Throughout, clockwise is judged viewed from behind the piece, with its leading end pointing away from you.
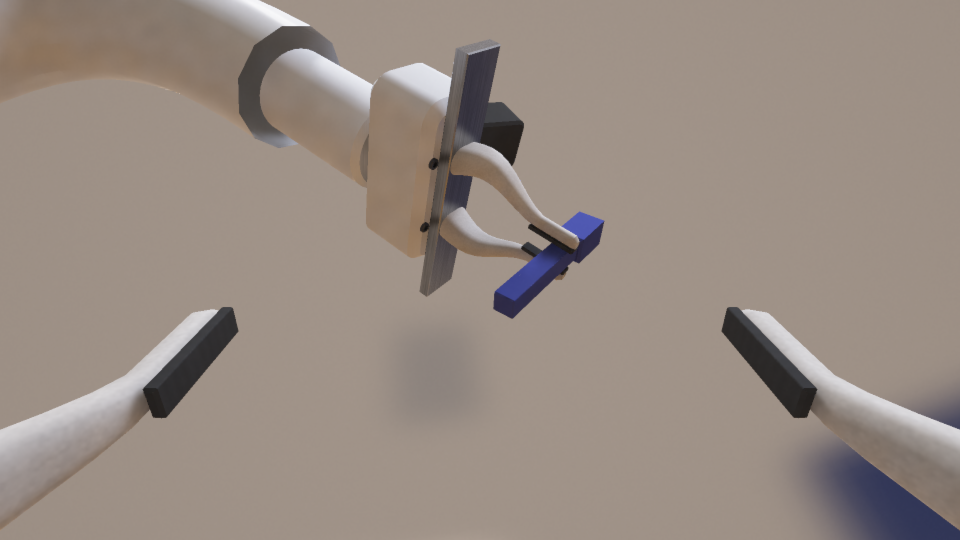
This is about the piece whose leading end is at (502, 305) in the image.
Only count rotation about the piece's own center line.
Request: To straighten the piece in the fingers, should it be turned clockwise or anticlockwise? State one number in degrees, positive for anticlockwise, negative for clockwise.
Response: 10.8
